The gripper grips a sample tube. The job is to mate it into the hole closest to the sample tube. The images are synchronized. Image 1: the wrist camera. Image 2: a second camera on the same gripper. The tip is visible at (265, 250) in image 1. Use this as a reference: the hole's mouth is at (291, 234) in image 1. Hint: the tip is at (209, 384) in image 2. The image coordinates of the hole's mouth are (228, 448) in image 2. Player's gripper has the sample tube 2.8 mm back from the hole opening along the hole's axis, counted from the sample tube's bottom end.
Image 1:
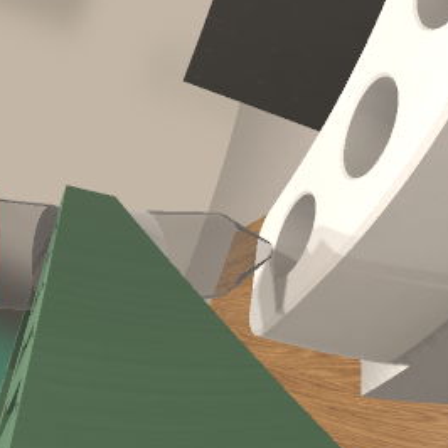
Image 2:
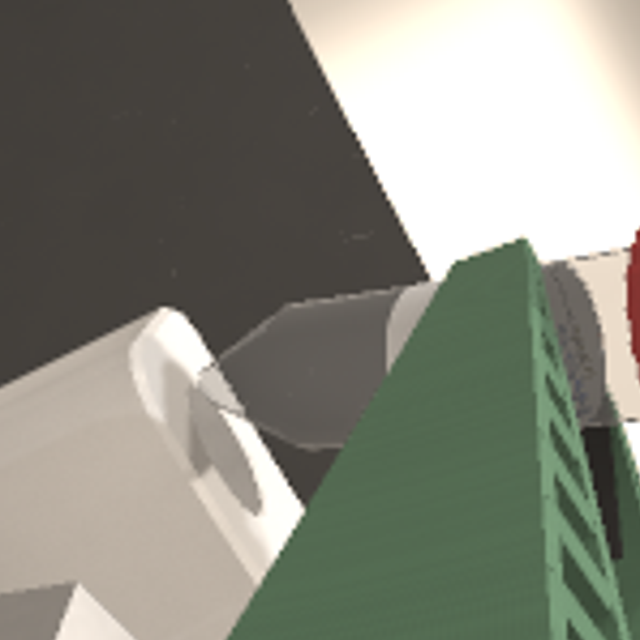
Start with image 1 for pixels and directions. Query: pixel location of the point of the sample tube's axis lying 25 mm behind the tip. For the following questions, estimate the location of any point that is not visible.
(204, 255)

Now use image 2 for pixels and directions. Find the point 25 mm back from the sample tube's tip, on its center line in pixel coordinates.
(320, 374)

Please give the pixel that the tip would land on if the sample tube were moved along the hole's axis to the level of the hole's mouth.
(196, 391)

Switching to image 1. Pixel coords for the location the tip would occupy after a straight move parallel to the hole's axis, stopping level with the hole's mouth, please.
(273, 252)

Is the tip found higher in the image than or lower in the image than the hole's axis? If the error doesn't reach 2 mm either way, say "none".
lower

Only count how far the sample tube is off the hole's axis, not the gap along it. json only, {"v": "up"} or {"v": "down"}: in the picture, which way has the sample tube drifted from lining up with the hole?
{"v": "down"}

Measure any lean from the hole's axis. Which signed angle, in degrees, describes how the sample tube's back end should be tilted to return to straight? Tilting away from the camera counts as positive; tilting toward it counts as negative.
+32°

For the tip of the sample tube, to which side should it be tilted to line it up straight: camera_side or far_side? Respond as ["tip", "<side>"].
["tip", "camera_side"]

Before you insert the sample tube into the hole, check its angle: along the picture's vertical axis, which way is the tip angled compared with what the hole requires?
Up

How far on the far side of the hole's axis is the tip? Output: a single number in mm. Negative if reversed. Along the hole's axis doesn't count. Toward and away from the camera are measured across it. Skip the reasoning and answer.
+9.5
